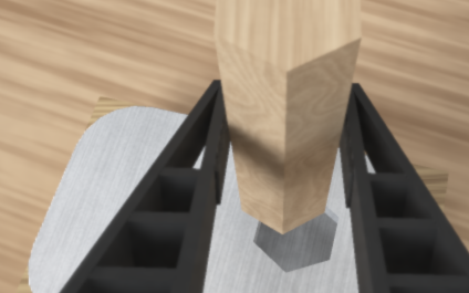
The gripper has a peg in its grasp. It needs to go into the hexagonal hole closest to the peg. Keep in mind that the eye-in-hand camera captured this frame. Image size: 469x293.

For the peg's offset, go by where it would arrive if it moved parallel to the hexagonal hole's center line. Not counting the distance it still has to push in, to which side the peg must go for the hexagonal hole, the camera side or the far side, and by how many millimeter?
To the camera side, 4 mm.
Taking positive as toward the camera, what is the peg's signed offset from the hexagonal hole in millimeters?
-4 mm
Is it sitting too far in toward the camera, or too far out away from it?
Too far out away from it
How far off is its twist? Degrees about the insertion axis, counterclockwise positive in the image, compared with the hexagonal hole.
+12
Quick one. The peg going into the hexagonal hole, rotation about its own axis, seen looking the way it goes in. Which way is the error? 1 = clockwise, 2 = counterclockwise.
2
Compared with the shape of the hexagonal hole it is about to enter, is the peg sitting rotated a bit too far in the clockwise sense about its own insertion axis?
No
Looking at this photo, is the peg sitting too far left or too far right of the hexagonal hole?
It's sitting too far left.
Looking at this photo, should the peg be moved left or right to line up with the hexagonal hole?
It should be moved right.
